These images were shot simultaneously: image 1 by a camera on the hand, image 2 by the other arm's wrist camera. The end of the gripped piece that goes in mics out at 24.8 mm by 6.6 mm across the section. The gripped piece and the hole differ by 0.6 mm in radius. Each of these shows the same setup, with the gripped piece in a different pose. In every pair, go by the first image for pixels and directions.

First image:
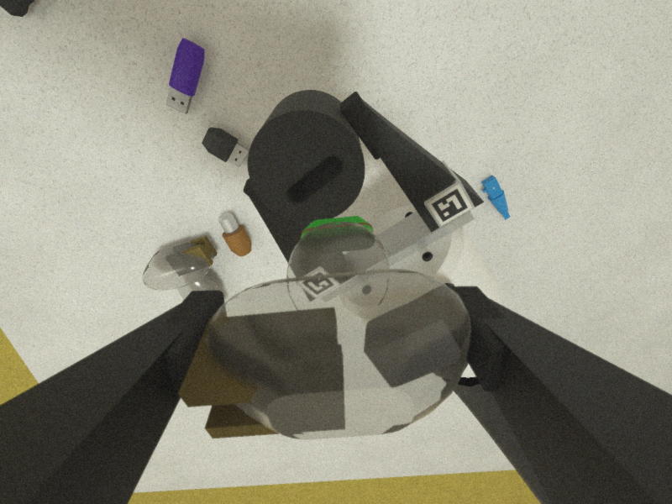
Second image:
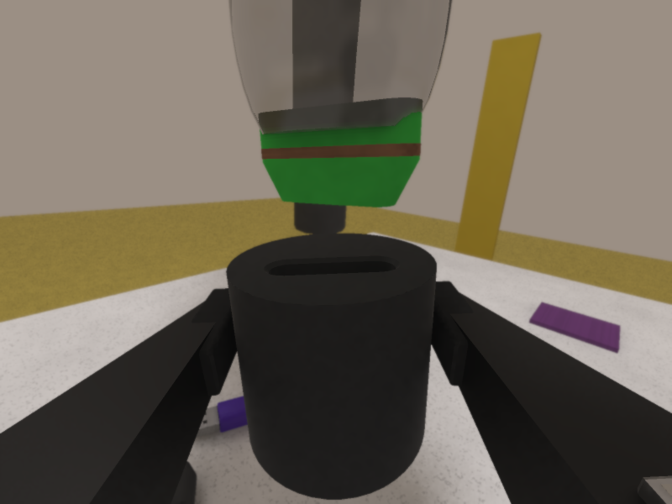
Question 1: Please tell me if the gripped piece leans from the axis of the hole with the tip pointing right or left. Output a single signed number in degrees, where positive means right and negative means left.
0
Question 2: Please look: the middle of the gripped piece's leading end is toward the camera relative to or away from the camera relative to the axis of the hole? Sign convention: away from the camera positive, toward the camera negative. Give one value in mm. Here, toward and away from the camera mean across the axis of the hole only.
9.4
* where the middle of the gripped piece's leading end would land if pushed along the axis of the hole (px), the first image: [336, 204]

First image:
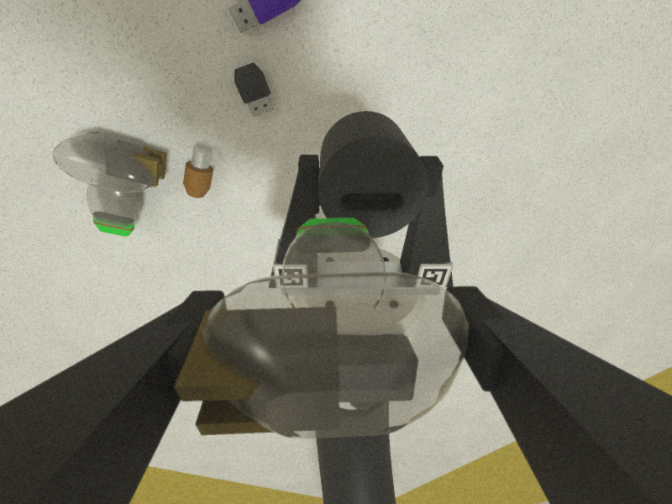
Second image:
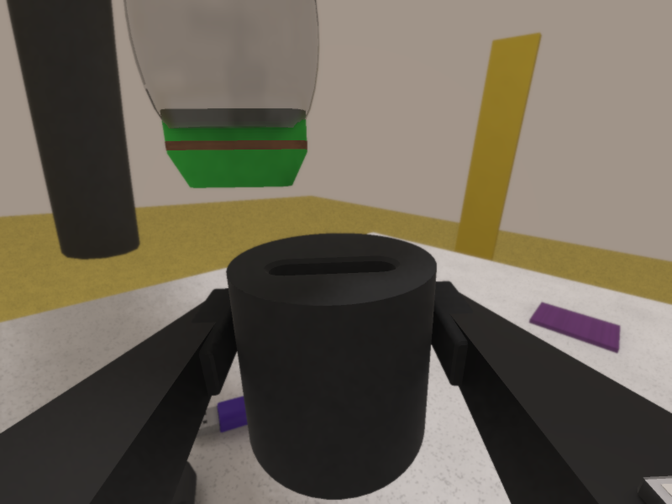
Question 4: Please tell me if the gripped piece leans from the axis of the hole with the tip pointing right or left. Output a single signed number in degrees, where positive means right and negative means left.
-1
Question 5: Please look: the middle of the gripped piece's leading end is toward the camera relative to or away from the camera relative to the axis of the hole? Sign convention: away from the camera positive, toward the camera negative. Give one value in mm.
-2.3
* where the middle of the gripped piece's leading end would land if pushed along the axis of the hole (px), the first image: [331, 203]

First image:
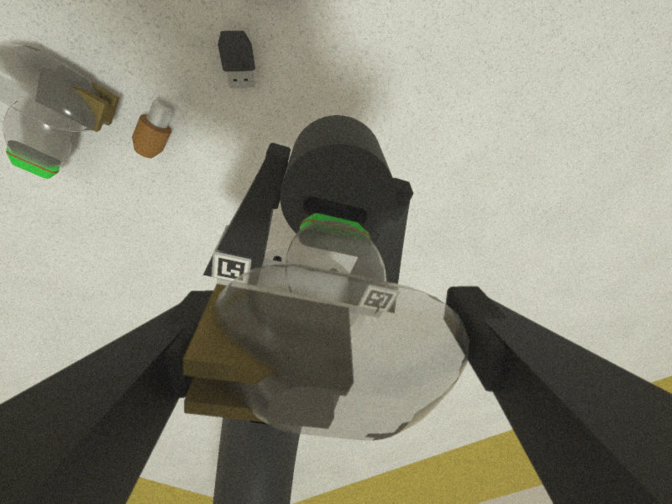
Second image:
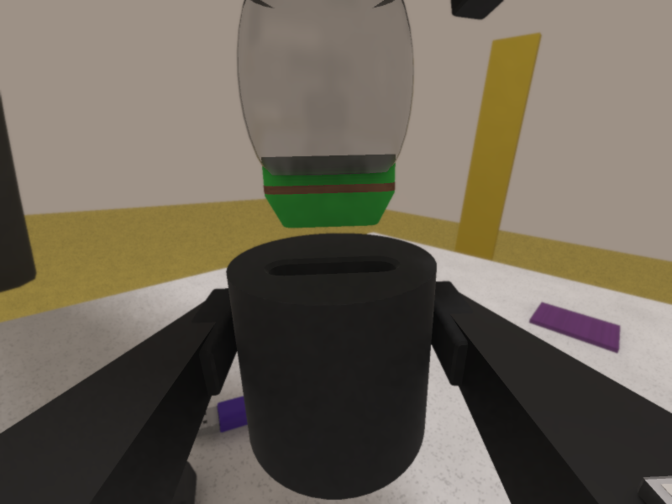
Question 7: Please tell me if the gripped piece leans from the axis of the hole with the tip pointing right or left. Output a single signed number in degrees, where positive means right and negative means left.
0
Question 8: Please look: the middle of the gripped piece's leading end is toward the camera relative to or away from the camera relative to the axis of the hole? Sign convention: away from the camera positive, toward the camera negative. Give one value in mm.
-0.2
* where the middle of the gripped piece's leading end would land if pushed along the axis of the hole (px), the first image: [335, 212]
